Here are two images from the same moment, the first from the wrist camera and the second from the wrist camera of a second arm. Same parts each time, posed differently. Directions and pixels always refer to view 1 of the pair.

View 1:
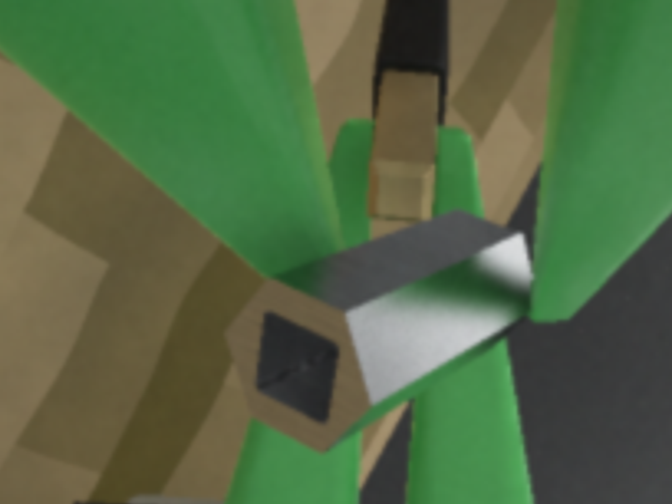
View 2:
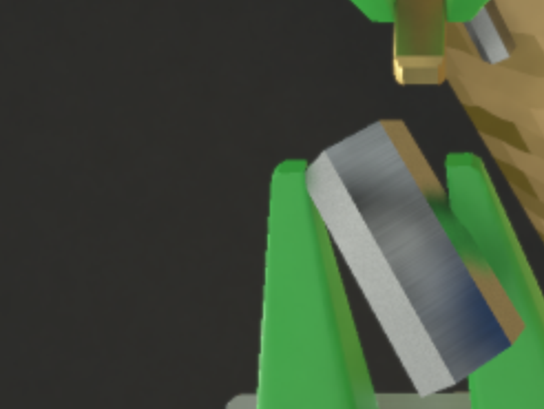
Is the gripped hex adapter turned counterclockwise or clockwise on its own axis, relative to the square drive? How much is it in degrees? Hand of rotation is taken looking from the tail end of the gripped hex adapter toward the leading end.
4 degrees clockwise

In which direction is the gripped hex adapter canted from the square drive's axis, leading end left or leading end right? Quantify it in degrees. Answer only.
30 degrees right

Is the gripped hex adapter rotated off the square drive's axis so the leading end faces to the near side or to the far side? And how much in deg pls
14 degrees to the far side

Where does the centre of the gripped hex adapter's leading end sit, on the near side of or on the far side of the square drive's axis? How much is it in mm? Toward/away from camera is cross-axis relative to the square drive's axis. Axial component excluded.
4.0 mm to the far side

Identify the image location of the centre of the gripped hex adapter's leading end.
(477, 278)

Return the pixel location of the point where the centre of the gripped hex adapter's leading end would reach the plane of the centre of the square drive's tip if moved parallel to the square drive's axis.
(475, 224)

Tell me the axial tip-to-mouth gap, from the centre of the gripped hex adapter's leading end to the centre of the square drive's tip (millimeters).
15.4

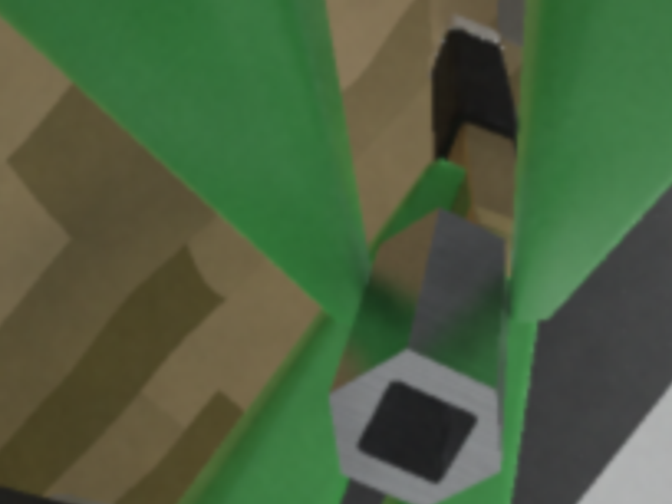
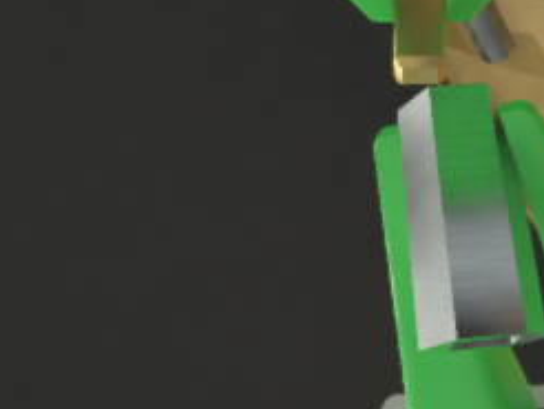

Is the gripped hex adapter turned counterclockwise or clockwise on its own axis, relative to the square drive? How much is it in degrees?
4 degrees clockwise

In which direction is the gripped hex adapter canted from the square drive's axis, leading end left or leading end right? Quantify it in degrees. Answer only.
5 degrees right

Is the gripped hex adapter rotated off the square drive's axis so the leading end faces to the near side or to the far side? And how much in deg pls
3 degrees to the far side

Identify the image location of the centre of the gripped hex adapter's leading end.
(445, 275)

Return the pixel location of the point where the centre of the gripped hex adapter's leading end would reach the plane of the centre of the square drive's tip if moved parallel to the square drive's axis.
(444, 251)

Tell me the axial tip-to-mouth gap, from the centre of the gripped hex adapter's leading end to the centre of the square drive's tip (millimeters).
7.4

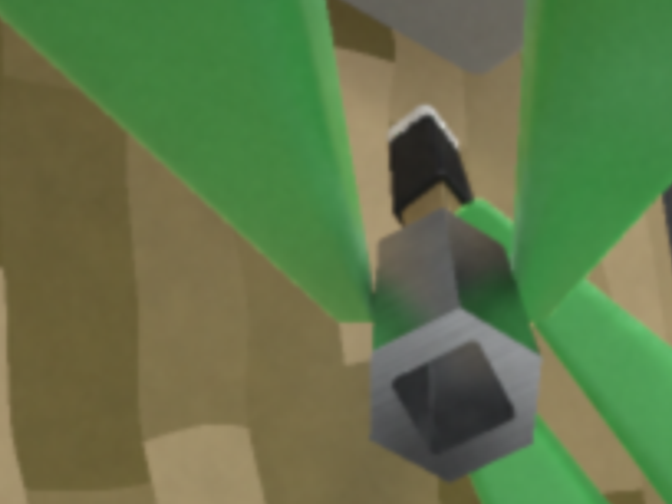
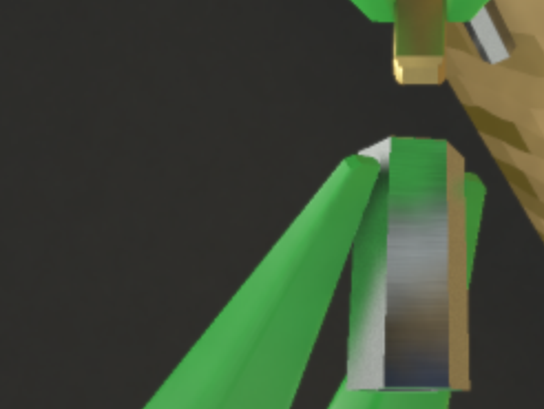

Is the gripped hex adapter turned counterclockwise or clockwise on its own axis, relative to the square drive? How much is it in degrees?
10 degrees clockwise

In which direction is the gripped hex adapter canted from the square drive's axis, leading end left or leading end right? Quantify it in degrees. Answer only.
1 degree right

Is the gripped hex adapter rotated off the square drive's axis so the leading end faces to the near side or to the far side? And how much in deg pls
1 degree to the far side

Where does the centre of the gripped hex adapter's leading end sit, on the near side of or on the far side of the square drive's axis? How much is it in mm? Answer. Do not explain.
6.2 mm to the near side

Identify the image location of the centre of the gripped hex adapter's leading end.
(439, 277)

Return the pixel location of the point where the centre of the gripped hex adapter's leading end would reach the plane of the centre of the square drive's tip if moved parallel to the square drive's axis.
(434, 248)

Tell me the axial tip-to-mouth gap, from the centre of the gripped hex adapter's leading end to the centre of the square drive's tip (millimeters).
13.0

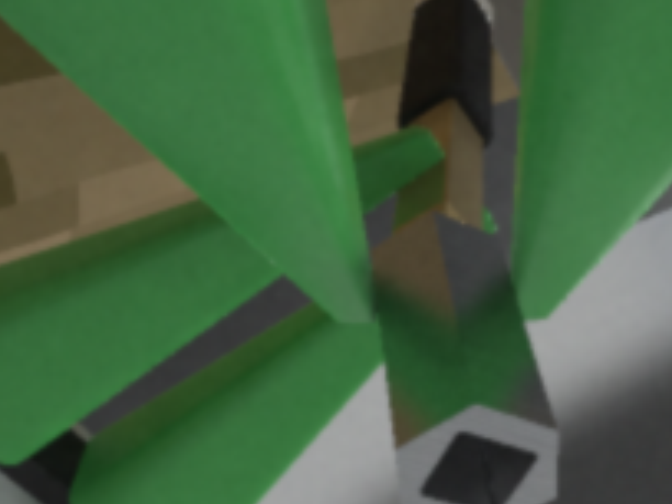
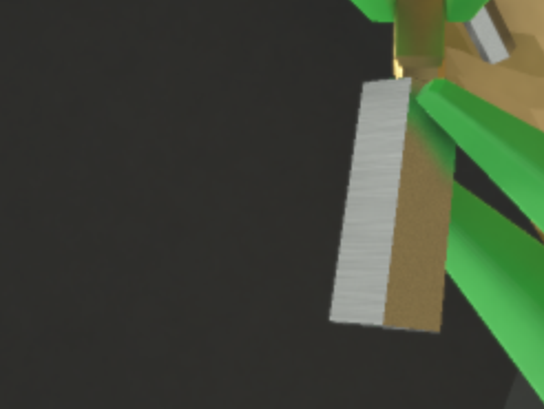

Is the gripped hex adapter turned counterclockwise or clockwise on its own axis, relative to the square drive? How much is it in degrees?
29 degrees counterclockwise

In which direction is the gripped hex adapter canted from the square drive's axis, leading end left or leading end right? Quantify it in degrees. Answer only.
8 degrees left

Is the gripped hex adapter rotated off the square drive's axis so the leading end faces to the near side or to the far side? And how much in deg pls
0 degrees

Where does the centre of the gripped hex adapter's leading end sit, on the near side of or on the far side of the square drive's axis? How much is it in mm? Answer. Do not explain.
1.4 mm to the far side

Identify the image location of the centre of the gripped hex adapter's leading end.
(436, 273)

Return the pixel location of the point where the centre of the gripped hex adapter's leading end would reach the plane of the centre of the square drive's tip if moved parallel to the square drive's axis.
(437, 256)

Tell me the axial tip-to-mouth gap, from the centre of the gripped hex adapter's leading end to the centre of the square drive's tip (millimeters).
4.4

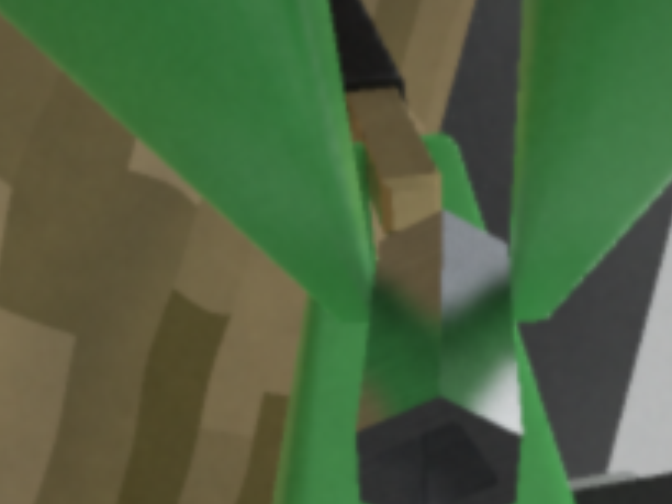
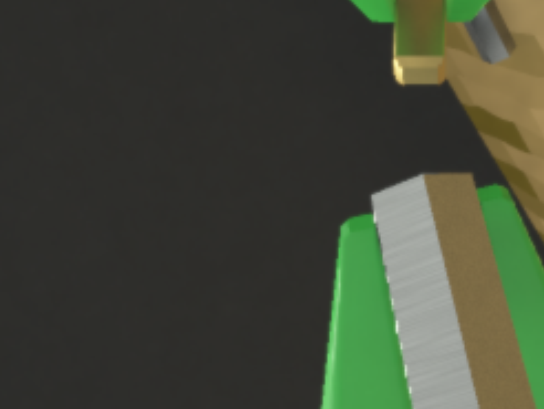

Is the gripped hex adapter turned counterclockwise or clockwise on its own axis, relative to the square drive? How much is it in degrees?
28 degrees counterclockwise

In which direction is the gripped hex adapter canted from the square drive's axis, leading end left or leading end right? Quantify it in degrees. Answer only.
13 degrees right

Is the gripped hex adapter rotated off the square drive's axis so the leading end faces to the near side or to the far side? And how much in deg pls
5 degrees to the far side

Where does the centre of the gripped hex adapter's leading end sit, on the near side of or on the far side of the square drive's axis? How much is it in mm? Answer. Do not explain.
1.6 mm to the near side

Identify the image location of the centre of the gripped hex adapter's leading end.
(442, 273)

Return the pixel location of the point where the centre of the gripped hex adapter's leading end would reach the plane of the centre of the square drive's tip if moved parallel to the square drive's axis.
(410, 200)

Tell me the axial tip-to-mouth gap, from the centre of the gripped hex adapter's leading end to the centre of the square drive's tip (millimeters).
21.9
